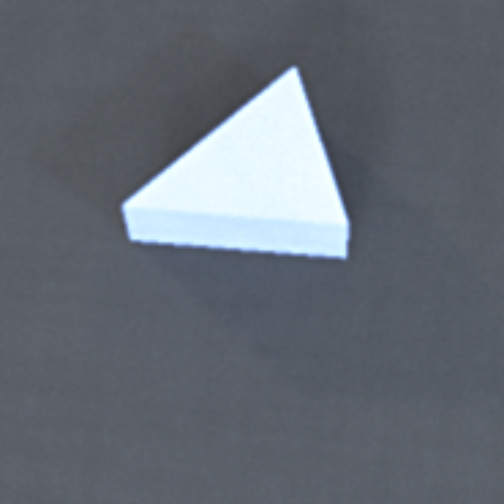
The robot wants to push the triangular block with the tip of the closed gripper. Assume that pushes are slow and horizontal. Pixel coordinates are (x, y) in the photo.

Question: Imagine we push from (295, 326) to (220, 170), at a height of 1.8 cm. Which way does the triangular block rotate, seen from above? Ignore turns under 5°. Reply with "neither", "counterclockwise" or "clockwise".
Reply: clockwise
